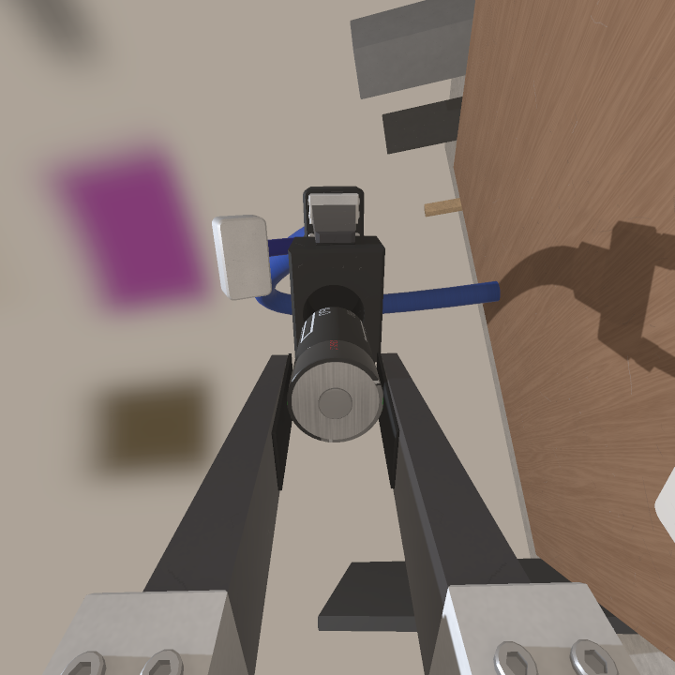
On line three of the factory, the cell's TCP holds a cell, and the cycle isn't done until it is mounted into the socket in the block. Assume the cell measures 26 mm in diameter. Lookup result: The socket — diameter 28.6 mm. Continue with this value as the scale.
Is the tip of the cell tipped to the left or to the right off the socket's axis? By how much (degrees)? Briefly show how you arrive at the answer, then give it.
Tip at (333, 338)
50 mm back along its center line: (335, 402)
If it were straight, that would be at (334, 415)
The difference has a component of 0.7 px to the right
At about 3.73 px/mm, that's 0.7 / 3.73 = 0.2 mm
Its tail end leans asin(0.2 / 50) = 0° that way
Answer: 0°
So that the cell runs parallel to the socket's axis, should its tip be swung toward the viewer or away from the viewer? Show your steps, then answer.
If it were straight, the cell would be seen about 25° from end-on
It's seen about 20° from end-on
Its tail end leans 25 - 20 = 5° toward the viewer, so its tip points away from the viewer
Answer: toward
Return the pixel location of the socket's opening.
(333, 314)
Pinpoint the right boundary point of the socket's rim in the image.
(364, 314)
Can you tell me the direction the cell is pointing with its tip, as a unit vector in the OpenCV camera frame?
[-0.02, -0.34, 0.94]
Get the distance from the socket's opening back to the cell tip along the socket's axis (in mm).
25.7 mm
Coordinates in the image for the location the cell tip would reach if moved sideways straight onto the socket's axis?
(334, 338)
